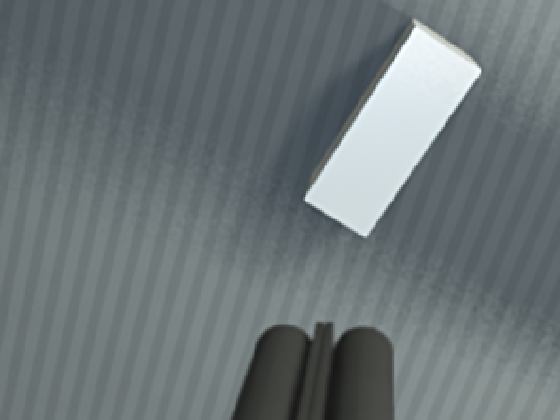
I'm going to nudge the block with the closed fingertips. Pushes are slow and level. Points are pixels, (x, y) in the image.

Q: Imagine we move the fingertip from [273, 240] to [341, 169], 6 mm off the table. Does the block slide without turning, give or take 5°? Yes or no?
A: Yes
